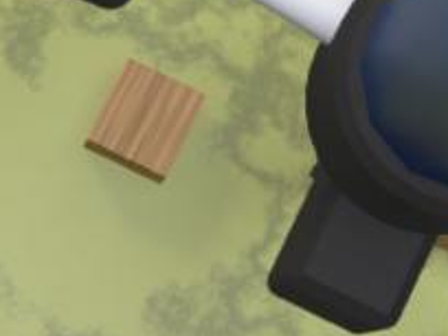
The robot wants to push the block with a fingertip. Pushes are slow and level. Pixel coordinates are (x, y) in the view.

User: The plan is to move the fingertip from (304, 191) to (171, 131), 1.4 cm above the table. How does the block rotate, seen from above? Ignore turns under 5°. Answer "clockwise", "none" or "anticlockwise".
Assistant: none

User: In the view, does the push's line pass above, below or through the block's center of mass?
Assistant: Through it

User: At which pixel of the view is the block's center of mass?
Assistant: (143, 121)

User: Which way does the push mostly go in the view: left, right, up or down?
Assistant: left
